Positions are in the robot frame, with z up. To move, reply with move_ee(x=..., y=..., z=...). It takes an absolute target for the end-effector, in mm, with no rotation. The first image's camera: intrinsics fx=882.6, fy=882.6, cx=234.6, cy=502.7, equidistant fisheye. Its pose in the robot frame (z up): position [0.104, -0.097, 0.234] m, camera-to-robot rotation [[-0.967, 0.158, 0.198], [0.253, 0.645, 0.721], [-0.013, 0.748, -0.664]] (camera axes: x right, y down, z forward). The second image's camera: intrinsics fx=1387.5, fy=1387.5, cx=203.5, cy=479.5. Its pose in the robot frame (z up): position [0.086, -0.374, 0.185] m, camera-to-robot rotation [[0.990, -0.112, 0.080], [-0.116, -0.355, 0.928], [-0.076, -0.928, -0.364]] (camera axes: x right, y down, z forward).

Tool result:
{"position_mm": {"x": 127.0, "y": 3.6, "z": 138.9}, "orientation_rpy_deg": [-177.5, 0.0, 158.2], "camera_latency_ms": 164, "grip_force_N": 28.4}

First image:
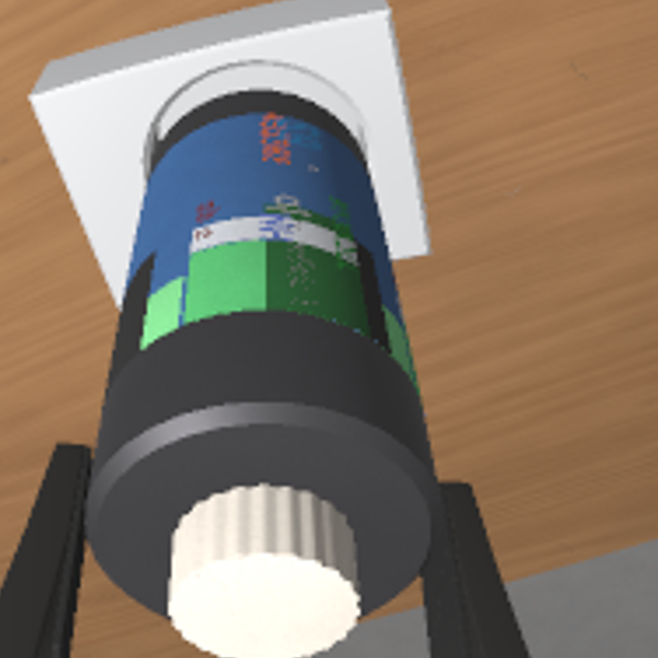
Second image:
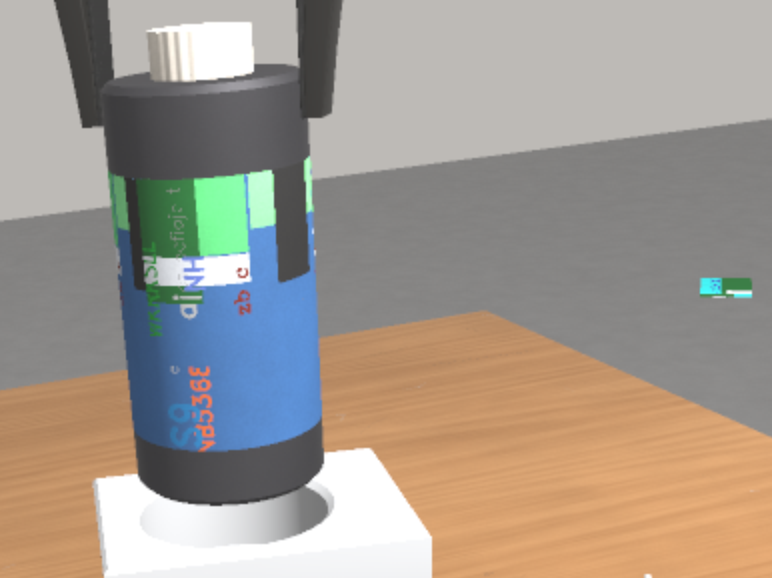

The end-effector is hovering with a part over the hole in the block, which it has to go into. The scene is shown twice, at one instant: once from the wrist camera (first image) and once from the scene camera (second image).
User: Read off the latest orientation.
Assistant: [-177.5, 0.0, 158.2]

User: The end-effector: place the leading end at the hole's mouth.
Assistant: move_ee(x=126.8, y=3.7, z=128.0)
